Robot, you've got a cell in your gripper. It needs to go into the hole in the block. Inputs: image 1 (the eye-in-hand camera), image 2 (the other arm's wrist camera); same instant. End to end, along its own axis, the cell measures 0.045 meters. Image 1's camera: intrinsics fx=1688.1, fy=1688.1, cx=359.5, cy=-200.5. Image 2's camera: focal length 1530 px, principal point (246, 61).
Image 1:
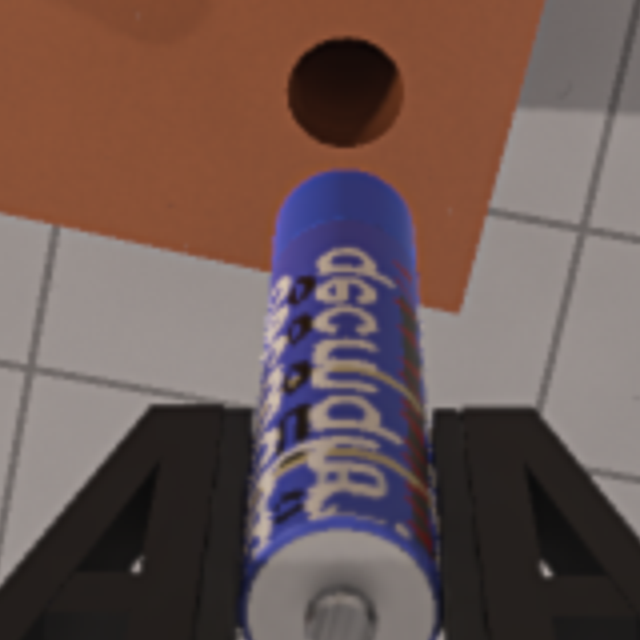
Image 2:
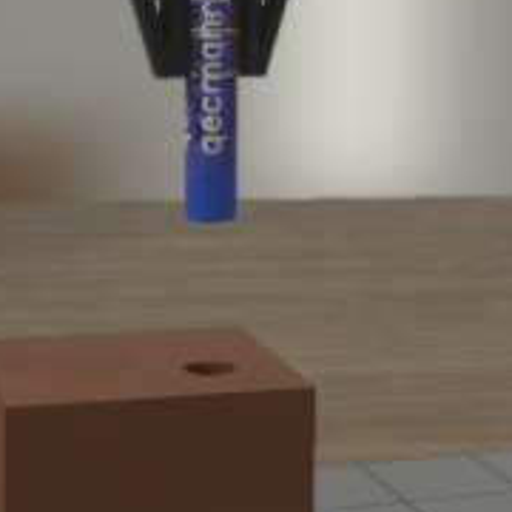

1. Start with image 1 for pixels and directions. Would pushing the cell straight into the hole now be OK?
Yes. It's lined up and straight, so push it straight in.

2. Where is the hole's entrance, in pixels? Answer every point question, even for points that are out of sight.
(345, 92)

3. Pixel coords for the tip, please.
(344, 231)

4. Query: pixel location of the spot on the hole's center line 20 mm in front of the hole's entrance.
(344, 180)

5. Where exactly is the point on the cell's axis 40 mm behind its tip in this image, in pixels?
(341, 564)

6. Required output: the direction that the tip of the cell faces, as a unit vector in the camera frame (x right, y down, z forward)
[0.00, -0.19, 0.98]

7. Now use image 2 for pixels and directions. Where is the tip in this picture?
(210, 219)

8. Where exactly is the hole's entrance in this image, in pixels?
(210, 368)

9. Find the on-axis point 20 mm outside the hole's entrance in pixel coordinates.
(210, 269)

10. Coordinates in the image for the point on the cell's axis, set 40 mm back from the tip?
(211, 19)

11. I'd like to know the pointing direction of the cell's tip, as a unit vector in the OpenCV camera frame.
[0.00, 1.00, 0.04]

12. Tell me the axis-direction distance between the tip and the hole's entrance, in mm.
30.0 mm

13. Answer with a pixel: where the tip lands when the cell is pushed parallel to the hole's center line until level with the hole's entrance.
(210, 368)

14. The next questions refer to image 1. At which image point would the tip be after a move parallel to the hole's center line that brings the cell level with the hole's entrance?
(346, 90)

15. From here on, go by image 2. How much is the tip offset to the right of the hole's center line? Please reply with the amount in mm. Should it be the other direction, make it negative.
0.0
